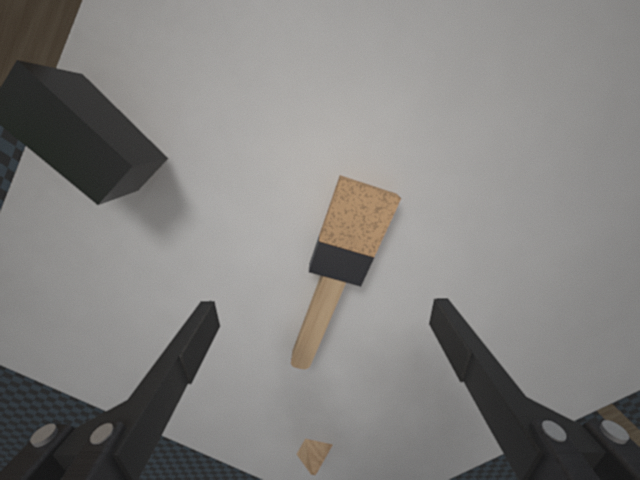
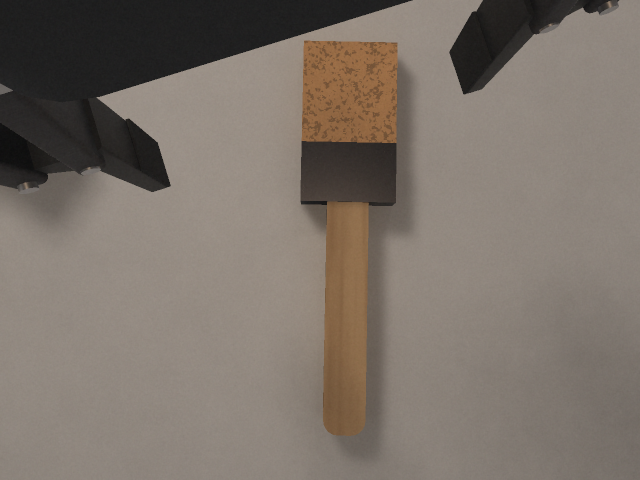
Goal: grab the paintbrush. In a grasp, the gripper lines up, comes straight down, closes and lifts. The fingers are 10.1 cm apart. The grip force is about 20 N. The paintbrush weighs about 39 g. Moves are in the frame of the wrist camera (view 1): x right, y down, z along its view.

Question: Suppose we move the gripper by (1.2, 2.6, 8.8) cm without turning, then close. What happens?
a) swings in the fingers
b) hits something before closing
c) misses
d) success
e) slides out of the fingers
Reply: d

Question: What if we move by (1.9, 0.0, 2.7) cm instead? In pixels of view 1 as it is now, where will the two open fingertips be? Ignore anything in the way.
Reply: (268, 300) and (443, 298)
